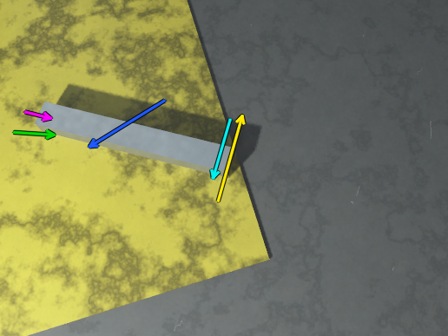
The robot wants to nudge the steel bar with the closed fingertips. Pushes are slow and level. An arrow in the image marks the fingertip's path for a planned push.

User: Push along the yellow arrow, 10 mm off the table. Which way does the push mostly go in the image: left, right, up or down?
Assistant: up

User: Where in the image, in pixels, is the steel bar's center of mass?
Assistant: [135, 139]

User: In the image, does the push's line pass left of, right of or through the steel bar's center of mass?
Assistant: Right of it

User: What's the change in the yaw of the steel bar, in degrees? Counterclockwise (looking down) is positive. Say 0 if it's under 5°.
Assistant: 31
